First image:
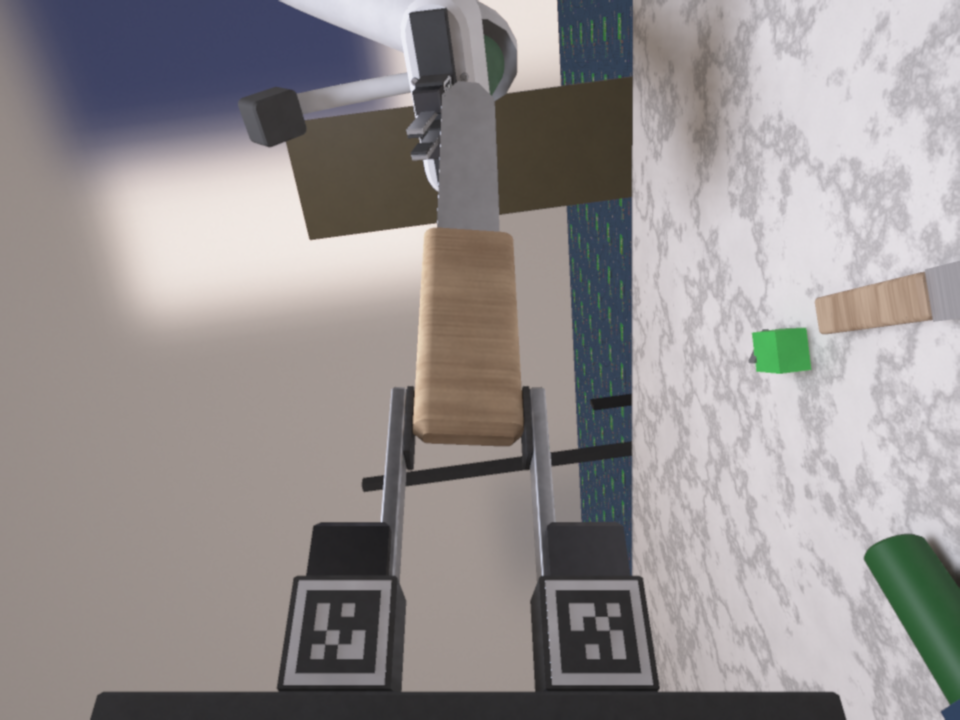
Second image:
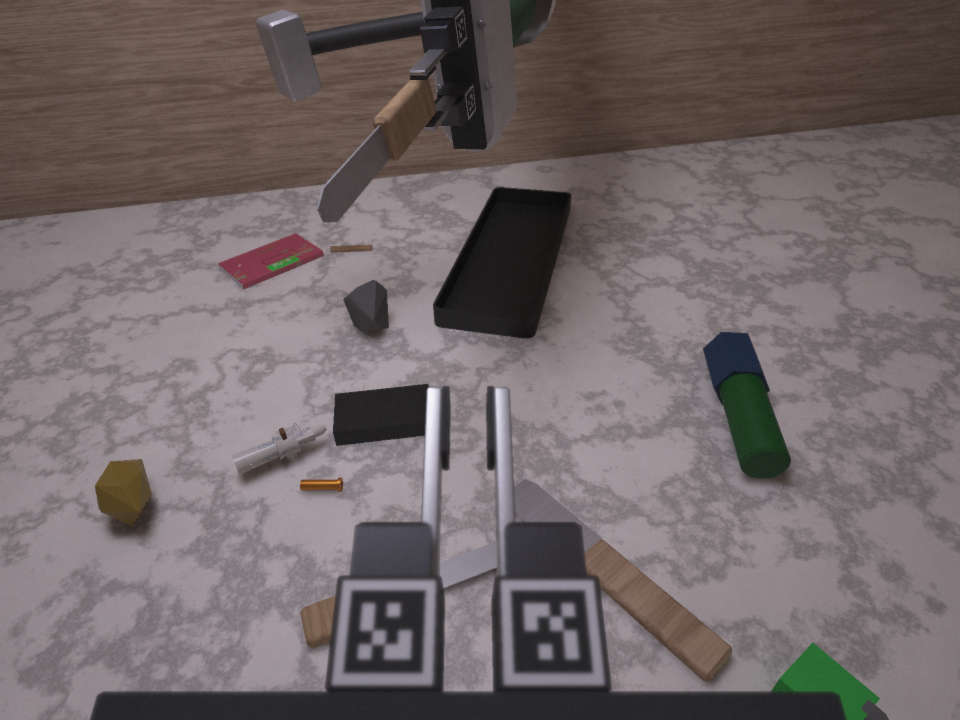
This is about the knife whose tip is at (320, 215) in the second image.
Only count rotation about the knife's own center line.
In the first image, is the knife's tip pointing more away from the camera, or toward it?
away

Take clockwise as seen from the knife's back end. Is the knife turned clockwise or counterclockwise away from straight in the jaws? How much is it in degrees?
5° clockwise

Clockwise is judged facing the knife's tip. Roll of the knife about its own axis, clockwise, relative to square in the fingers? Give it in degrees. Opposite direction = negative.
-5

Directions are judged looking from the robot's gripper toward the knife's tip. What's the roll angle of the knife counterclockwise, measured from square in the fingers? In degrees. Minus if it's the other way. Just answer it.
-5
